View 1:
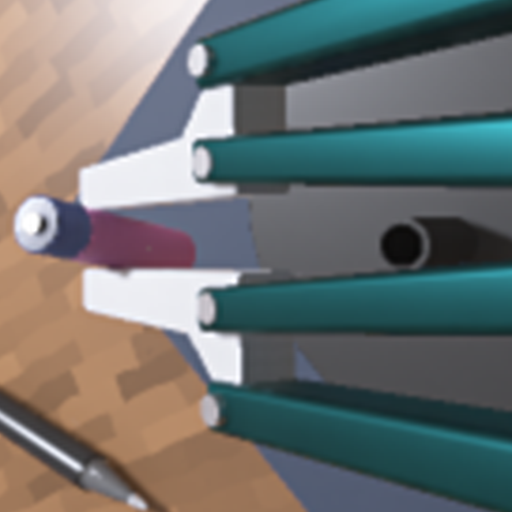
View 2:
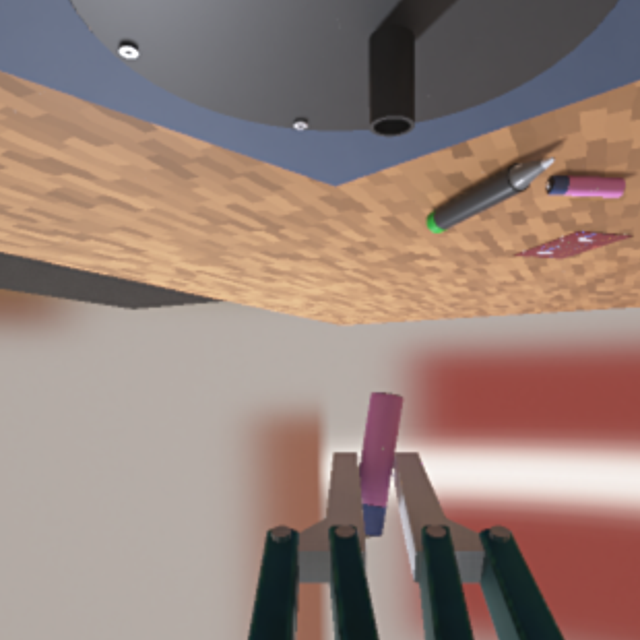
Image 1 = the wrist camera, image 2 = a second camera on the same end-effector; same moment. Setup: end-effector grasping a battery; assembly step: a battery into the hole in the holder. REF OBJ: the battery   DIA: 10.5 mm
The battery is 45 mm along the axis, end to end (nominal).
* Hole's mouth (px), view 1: (401, 245)
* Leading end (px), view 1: (174, 255)
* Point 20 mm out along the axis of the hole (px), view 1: (358, 249)
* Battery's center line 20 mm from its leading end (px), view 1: (116, 242)
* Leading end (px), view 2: (387, 394)
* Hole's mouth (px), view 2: (392, 127)
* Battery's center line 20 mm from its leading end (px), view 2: (377, 457)
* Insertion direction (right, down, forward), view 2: [-0.01, -1.00, -0.05]
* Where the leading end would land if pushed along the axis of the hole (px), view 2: (385, 135)
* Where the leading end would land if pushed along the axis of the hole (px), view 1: (379, 240)
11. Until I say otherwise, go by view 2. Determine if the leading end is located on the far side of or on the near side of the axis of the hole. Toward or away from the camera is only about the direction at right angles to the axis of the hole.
Far side
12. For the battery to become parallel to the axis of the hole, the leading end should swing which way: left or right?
Left
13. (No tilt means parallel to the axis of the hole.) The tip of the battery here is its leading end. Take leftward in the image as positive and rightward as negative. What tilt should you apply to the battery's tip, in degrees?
9°
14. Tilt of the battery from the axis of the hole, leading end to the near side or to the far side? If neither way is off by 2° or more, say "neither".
Far side
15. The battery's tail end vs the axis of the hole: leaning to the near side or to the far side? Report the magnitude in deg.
Near side, 7°
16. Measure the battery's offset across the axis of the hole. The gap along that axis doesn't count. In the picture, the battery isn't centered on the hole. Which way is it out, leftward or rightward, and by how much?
Leftward, 1.9 mm
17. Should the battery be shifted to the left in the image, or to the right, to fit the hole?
It should be shifted to the right.
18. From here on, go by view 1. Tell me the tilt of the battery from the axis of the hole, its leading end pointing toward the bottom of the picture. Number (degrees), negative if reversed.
10
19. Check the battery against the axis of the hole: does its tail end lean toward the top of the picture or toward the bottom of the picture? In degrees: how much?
Up, 10°
